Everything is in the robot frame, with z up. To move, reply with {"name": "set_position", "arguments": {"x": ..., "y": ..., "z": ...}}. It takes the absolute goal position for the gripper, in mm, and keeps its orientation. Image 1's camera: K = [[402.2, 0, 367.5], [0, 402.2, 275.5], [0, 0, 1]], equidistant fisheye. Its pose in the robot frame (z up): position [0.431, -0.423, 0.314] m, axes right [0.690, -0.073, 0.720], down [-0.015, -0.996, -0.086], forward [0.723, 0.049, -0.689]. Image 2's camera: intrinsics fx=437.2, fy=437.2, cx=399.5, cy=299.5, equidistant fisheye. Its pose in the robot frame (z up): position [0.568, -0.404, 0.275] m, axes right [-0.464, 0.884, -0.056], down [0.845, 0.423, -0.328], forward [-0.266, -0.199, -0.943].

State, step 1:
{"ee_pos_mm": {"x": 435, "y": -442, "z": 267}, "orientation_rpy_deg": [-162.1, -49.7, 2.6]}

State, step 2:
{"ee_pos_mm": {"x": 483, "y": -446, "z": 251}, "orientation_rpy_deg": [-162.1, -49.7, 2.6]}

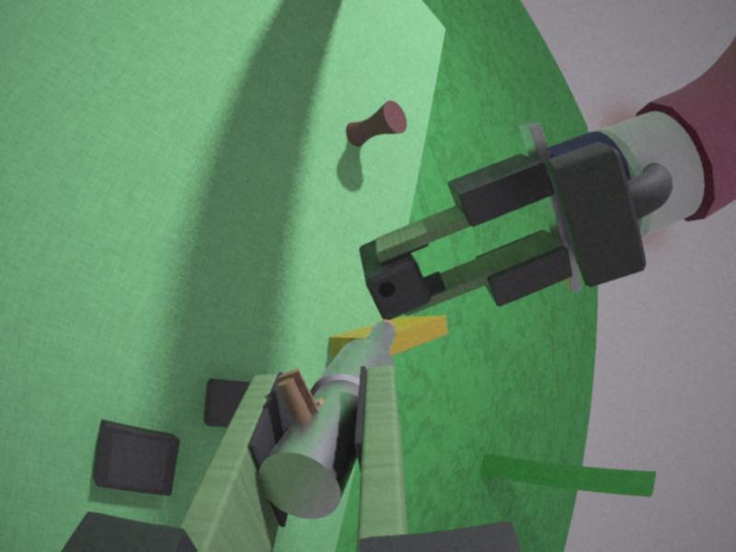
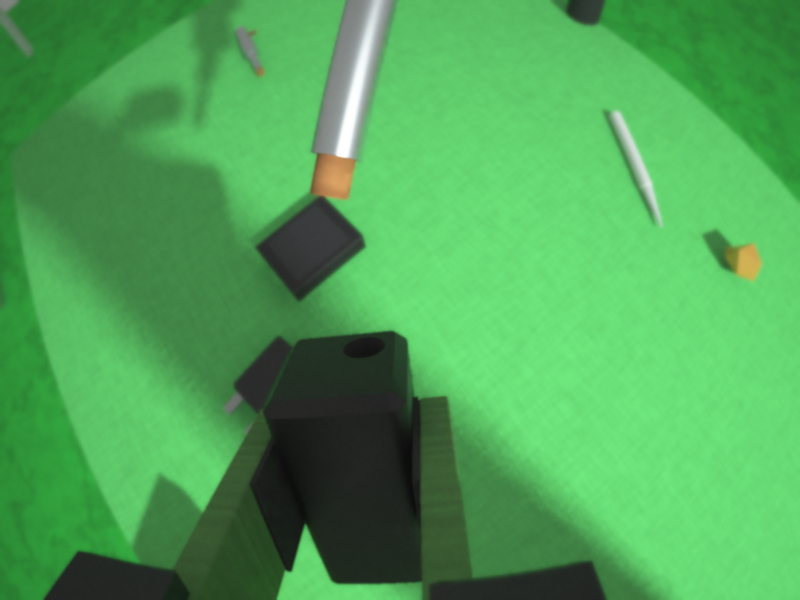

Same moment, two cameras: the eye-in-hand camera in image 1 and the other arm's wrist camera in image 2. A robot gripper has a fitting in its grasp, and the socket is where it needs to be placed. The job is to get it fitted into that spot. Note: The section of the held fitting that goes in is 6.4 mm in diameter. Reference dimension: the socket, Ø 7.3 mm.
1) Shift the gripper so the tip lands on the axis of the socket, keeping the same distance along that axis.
{"name": "set_position", "arguments": {"x": 484, "y": -442, "z": 255}}

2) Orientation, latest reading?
[-162.1, -49.7, 2.6]

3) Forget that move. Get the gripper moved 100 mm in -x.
{"name": "set_position", "arguments": {"x": 383, "y": -446, "z": 251}}
